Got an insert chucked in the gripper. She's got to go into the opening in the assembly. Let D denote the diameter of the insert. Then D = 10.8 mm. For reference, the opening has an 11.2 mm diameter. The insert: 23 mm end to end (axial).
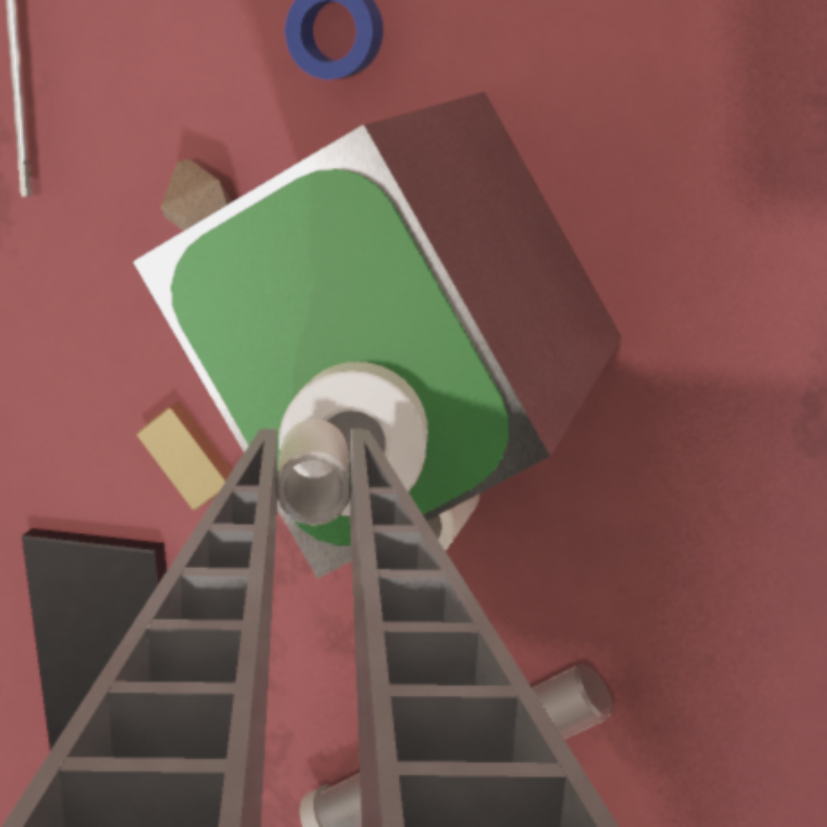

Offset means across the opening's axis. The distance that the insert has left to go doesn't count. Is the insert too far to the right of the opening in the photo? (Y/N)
N
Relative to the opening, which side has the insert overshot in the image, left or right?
Left
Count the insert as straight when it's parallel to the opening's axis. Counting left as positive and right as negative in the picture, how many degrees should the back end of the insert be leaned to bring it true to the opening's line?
6°
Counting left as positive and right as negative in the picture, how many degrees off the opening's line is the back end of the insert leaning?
-6°
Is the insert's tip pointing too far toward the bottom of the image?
No
